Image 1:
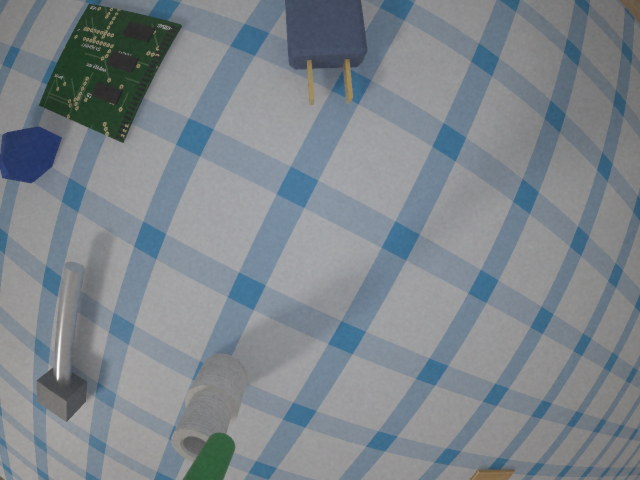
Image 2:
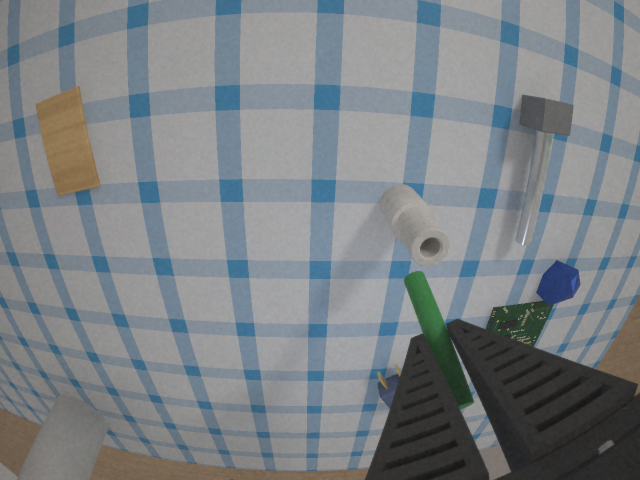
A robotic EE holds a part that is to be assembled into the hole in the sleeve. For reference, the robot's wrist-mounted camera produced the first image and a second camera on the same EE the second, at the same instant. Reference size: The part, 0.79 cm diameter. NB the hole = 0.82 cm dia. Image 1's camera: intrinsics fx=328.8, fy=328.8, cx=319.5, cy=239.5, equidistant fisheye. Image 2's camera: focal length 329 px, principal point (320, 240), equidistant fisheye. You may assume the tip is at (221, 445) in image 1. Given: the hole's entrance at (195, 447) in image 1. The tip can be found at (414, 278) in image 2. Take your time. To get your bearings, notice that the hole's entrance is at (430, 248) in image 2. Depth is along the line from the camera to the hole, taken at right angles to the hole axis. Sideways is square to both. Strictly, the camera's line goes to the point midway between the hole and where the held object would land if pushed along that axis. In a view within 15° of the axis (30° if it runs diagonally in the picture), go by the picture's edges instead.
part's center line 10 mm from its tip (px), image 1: (213, 460)
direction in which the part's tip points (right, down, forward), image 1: [-0.09, 0.19, 0.98]
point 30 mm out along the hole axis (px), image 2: (463, 298)
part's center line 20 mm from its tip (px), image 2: (432, 325)
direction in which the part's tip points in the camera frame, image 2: [-0.15, -0.71, 0.69]
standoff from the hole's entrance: 3.9 mm
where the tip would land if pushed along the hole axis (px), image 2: (411, 272)
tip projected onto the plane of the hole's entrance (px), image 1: (223, 436)
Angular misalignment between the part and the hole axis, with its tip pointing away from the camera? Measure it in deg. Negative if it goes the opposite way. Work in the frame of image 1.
19
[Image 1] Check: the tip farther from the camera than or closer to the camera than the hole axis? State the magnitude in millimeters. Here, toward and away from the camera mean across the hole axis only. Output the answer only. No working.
9.4 mm closer
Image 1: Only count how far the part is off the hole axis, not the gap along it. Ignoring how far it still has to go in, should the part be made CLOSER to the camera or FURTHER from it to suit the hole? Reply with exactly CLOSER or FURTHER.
FURTHER
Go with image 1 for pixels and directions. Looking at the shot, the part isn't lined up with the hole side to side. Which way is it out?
Right
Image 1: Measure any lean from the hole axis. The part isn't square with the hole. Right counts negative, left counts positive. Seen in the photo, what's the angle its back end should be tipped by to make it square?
-5°
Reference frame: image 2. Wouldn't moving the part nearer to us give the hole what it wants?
Yes
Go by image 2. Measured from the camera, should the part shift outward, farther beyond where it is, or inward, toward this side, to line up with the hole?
Inward
